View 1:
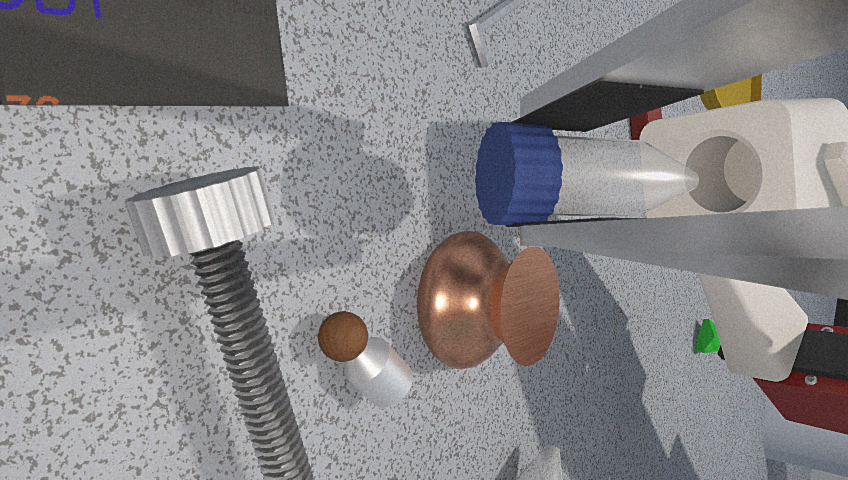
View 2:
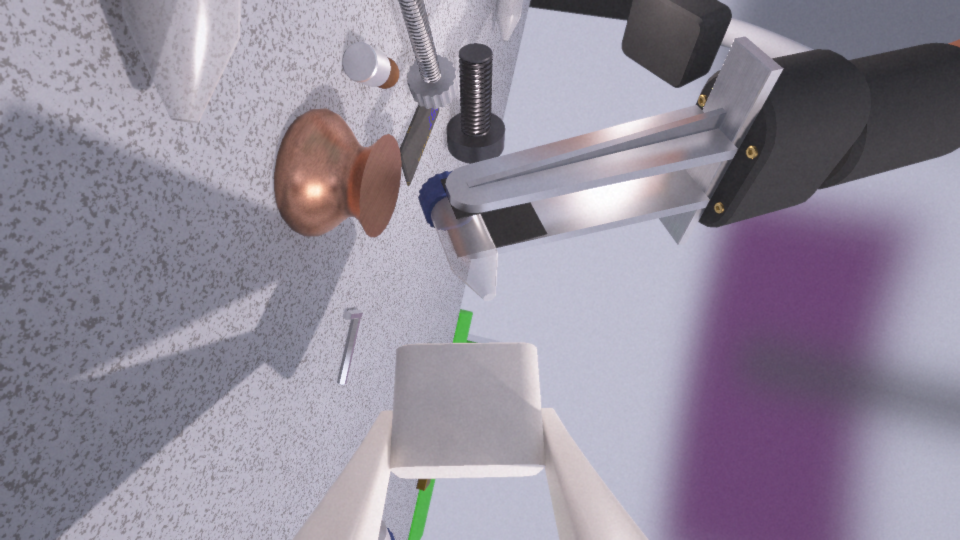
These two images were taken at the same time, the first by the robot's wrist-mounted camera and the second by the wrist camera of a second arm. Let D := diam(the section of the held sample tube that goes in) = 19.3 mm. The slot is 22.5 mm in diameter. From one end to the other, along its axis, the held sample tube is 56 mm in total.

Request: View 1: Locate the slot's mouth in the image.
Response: [715, 175]
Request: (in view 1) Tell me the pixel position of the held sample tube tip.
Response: [692, 180]
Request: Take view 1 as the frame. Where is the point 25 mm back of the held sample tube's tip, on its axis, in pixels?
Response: [609, 177]
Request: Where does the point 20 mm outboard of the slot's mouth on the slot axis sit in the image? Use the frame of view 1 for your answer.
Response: [676, 181]
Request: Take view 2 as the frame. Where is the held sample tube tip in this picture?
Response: [489, 297]
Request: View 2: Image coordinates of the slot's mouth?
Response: [472, 358]
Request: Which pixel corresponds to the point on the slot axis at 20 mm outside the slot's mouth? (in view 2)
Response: [471, 305]
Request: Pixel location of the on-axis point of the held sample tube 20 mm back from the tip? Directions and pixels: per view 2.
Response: [472, 256]
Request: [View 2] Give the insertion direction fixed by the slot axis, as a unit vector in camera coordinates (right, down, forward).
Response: [0.02, 0.89, -0.46]
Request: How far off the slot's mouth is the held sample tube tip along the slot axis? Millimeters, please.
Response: 23.2 mm
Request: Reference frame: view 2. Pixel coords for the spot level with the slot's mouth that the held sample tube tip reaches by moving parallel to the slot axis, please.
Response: [491, 358]
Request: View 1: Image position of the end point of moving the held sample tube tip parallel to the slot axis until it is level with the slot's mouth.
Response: [738, 173]
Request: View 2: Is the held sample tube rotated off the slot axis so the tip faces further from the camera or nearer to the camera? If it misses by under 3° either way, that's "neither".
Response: nearer
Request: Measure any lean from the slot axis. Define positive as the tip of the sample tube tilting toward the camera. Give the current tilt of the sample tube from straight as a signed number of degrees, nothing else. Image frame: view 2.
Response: 8
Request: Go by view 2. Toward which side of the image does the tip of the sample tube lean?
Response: Right
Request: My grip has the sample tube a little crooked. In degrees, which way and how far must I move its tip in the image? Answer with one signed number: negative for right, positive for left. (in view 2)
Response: 18°
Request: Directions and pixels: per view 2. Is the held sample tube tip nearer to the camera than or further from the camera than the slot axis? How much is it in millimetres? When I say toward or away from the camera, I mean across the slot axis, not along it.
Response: further, 0.1 mm
